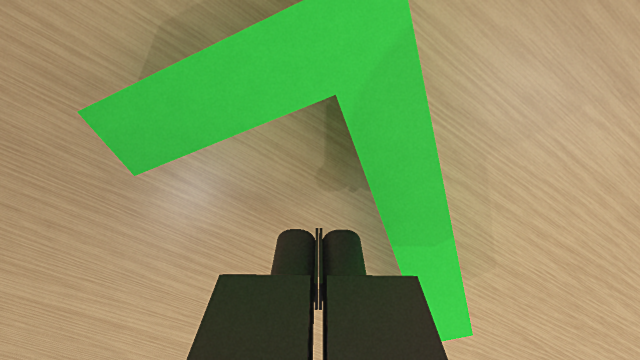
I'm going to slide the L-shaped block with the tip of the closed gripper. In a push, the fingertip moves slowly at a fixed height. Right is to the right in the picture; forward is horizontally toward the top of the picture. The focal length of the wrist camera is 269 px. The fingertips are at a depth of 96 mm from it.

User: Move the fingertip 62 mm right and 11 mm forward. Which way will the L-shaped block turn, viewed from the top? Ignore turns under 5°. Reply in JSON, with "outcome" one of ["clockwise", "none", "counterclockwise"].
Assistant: {"outcome": "counterclockwise"}

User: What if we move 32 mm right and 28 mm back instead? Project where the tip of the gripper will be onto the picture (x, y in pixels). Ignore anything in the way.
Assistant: (396, 290)
